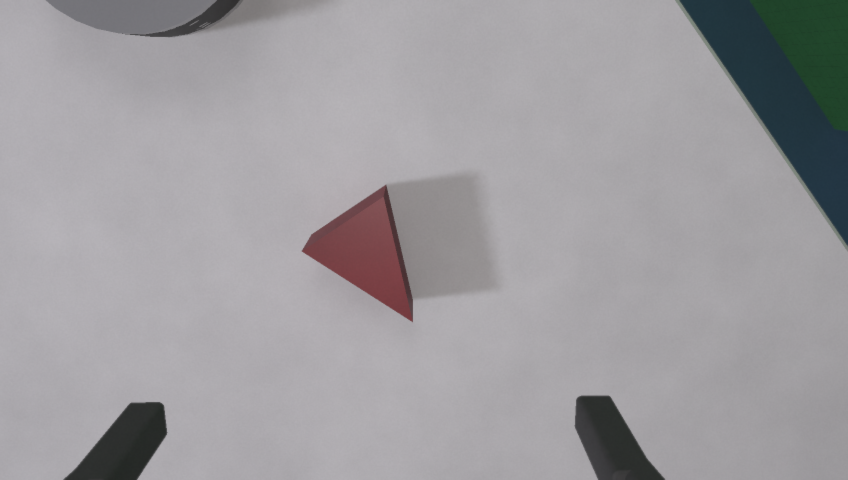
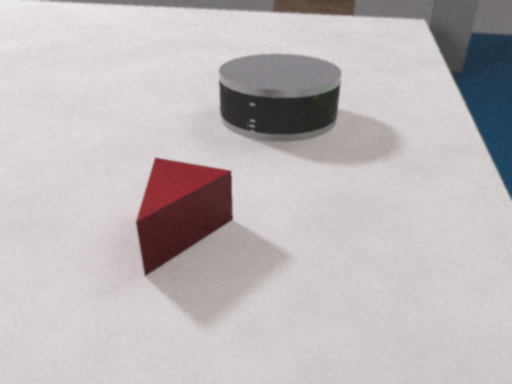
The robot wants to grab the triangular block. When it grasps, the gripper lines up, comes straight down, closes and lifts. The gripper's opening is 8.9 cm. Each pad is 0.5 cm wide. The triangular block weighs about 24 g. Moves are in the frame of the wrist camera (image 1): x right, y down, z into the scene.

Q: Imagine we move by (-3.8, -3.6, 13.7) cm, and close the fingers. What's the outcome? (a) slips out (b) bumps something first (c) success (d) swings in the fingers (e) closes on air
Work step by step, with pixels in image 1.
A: Open fingertips: (198, 245) and (411, 243)
Their height above the table: 0.9 cm
Way in: clear.
The fingers overlap it by 1.9 cm from their tips.
Width at the pads: 3.7 cm
Once gripped, the pads press on it head-on.
Weight: about 24 g
Center of mass: (368, 248), 0.7 cm horizontally from the middle of where it's gripped
The pads can hold that.
Answer: c

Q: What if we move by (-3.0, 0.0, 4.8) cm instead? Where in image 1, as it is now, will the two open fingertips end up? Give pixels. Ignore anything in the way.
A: (125, 375) and (435, 370)

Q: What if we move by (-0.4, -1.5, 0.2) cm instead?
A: (153, 346) and (556, 340)

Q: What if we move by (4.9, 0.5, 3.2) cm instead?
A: (399, 404) and (734, 399)

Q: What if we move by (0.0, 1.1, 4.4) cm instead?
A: (226, 416) and (540, 411)

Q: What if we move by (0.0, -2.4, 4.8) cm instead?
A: (229, 289) and (538, 285)
